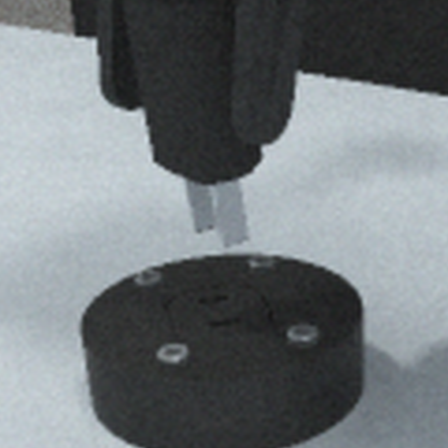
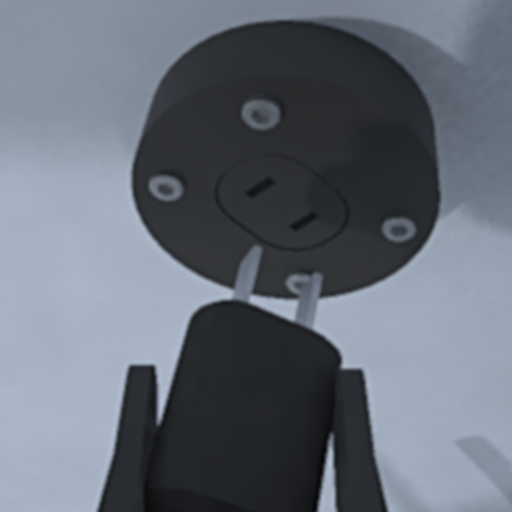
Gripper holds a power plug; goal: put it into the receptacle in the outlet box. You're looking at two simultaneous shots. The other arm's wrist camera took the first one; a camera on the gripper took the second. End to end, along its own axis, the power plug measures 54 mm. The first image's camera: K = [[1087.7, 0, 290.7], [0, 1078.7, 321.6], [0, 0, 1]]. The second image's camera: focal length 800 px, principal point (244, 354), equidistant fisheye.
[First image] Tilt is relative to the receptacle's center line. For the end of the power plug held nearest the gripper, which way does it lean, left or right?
left
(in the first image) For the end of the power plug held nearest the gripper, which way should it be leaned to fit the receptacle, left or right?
right
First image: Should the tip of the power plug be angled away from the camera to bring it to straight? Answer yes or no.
yes
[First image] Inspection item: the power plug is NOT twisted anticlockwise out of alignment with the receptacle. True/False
False
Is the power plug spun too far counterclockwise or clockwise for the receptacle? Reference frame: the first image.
Counterclockwise
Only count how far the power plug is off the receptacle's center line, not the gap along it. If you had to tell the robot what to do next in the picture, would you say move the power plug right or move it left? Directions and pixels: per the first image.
I'd say move it left.
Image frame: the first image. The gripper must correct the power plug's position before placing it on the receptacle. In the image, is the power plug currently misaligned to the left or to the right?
To the right
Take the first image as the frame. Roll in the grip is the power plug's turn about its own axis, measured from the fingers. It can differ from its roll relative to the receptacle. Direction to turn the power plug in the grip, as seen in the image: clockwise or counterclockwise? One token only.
counterclockwise
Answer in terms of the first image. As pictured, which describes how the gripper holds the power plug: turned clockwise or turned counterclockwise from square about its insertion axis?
It's held turned clockwise from square.
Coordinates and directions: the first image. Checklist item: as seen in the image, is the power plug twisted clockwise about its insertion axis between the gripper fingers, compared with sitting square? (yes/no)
Yes
